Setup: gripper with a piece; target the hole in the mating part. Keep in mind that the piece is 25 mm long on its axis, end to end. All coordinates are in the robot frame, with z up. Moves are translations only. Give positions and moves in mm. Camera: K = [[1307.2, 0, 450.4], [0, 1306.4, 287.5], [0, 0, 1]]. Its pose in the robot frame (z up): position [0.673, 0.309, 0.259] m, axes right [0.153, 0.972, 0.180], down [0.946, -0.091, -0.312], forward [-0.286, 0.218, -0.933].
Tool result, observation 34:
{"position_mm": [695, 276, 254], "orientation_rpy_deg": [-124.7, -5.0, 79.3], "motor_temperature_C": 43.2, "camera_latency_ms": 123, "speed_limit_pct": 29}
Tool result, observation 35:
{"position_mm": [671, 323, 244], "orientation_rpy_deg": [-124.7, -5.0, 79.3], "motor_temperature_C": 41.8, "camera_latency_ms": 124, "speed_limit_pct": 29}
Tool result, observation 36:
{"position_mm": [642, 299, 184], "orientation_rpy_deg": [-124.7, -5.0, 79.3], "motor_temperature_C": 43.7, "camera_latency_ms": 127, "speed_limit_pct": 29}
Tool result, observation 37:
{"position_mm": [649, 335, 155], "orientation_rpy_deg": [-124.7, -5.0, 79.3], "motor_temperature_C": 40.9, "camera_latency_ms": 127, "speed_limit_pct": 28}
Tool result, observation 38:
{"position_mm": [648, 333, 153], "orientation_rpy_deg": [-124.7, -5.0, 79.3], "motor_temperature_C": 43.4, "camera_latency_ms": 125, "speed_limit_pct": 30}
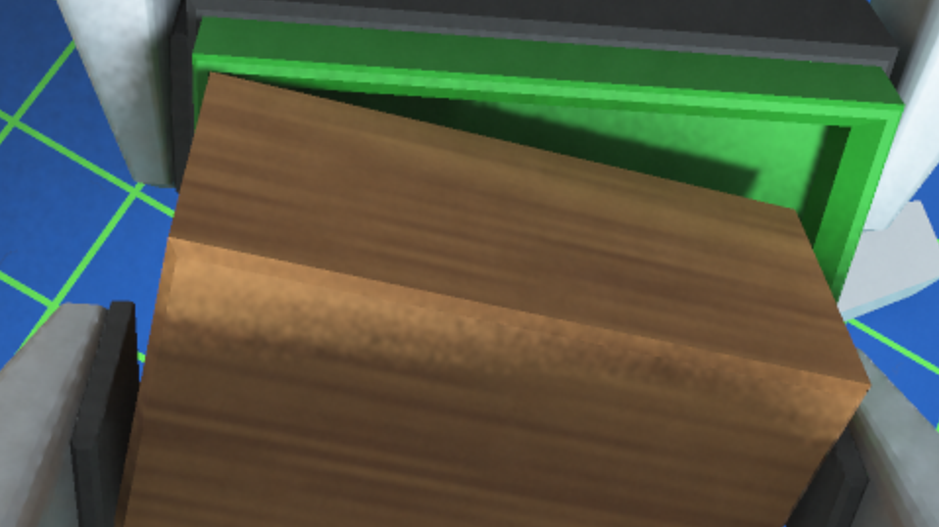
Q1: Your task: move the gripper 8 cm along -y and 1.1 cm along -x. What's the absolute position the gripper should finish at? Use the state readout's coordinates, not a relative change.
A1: [637, 253, 153]
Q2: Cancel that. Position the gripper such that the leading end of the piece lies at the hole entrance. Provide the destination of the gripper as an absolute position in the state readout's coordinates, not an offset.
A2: [648, 339, 154]
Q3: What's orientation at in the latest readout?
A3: [-124.7, -5.0, 79.3]
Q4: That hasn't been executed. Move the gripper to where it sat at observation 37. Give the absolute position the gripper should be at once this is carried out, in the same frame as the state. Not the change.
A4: [649, 335, 155]
